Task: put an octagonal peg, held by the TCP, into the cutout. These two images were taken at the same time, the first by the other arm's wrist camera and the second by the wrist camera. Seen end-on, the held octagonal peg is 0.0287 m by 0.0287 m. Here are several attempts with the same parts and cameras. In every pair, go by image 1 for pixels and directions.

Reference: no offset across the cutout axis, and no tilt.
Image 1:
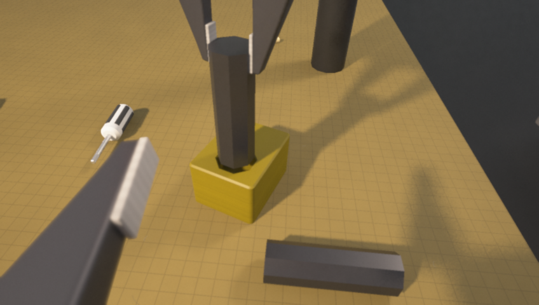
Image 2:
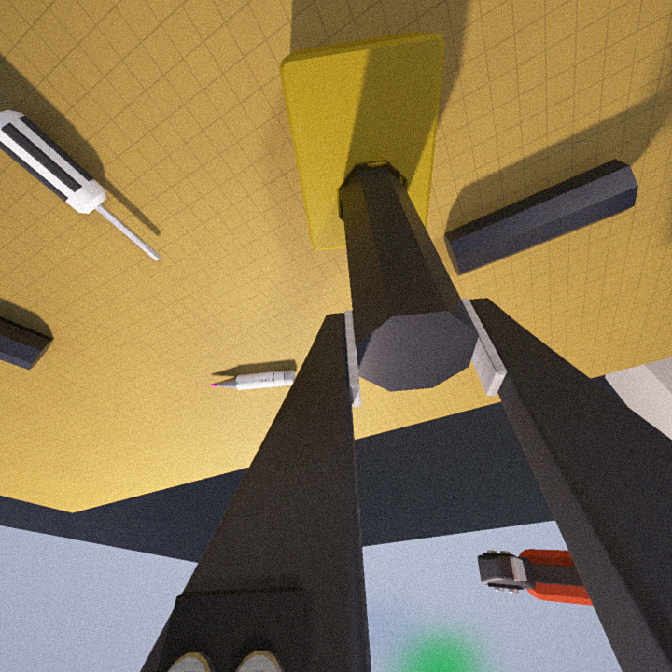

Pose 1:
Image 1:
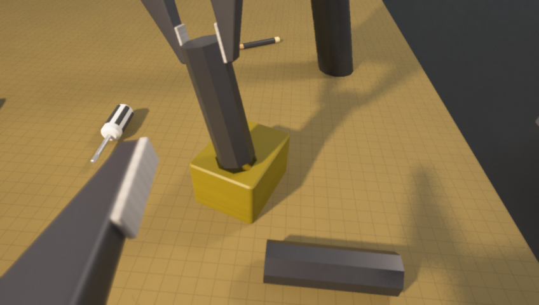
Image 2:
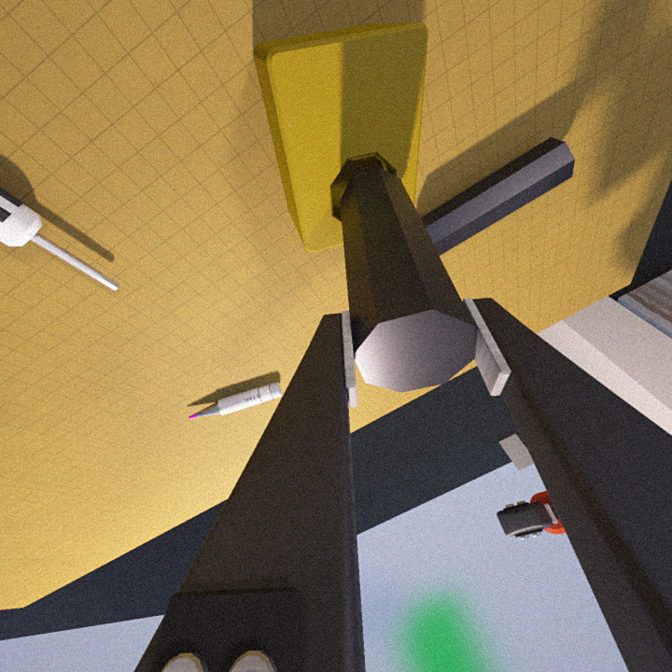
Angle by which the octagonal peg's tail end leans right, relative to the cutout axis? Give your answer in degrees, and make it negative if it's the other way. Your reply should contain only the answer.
-12

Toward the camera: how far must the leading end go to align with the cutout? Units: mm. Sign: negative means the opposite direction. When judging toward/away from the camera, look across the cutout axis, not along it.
-4

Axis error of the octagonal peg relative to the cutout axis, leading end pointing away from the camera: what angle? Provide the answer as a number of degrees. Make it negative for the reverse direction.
-10
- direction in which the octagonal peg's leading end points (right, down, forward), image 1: [0.19, 0.82, 0.54]
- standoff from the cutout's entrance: 5 mm

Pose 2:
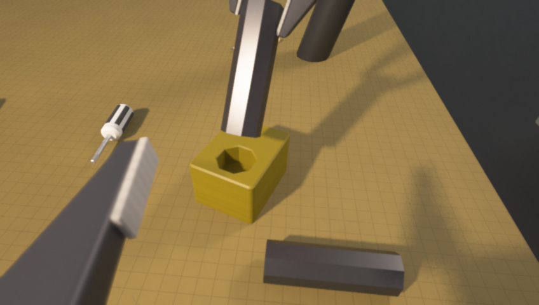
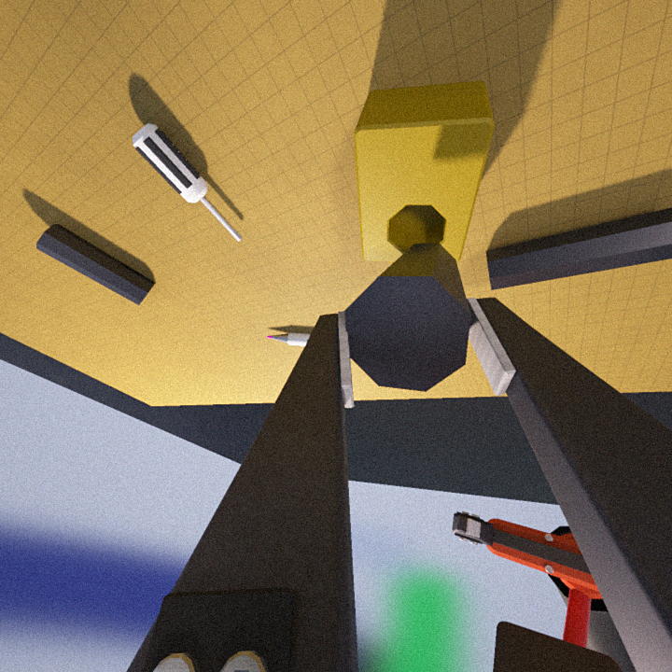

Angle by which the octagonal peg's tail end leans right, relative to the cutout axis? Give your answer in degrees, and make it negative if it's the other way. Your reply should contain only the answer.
12

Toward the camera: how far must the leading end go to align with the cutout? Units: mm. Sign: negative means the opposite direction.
-5

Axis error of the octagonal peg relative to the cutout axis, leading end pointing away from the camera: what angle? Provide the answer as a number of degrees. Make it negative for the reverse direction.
-32
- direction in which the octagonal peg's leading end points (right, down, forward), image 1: [-0.19, 0.97, 0.15]
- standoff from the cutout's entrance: 31 mm

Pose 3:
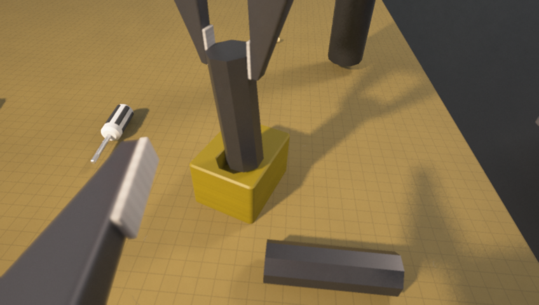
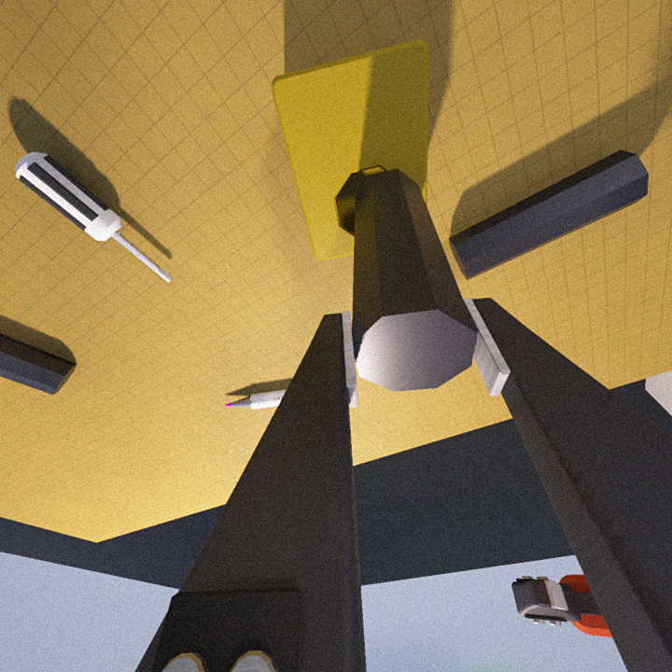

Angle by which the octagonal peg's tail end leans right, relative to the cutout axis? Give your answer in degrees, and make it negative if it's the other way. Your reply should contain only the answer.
-5

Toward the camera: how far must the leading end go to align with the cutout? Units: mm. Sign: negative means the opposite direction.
-4

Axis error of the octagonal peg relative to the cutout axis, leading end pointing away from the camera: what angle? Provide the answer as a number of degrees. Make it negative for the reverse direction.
0
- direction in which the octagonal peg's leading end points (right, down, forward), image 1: [0.06, 0.74, 0.67]
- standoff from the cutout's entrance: 3 mm
